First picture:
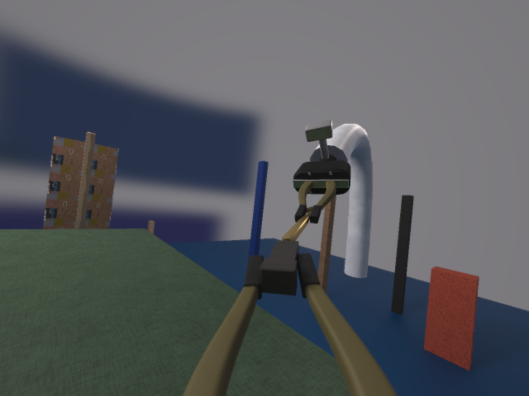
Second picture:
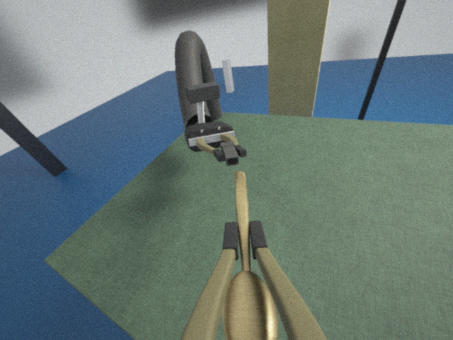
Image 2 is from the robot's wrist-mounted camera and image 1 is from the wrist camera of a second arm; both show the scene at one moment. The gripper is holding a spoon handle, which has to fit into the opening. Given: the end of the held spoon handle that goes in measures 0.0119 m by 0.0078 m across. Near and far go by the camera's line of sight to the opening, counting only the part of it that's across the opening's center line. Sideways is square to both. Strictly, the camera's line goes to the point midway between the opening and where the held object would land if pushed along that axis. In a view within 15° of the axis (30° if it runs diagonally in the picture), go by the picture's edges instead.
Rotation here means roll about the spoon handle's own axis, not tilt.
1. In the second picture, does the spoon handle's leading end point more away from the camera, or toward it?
Away
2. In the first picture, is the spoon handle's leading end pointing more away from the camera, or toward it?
Toward
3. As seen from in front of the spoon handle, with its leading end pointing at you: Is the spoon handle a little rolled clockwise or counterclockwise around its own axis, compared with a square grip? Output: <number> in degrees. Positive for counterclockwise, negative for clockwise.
9
